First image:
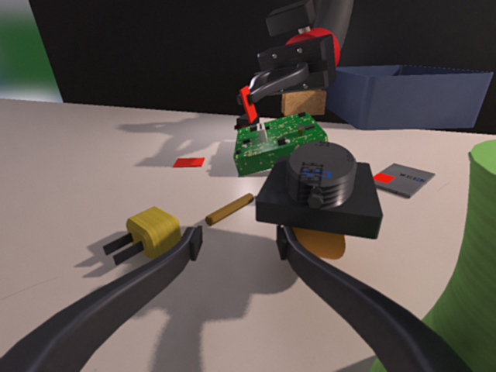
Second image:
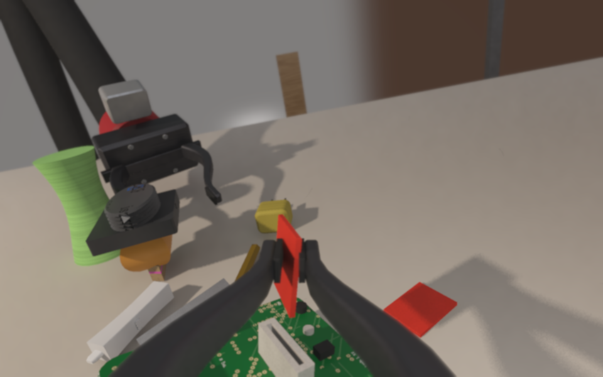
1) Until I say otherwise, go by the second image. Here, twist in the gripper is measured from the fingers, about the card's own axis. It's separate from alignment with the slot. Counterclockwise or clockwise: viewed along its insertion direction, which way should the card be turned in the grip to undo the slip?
It should be turned clockwise in the grip.
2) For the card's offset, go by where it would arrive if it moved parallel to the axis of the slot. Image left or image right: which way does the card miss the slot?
Image left
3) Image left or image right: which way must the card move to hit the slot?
Image right
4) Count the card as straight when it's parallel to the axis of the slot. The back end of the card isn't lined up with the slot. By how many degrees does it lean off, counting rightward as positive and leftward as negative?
+3°
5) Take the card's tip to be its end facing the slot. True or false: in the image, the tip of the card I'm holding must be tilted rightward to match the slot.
True
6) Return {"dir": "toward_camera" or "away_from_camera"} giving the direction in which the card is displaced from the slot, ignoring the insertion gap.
{"dir": "away_from_camera"}
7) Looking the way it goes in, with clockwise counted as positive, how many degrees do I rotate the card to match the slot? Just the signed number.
-15
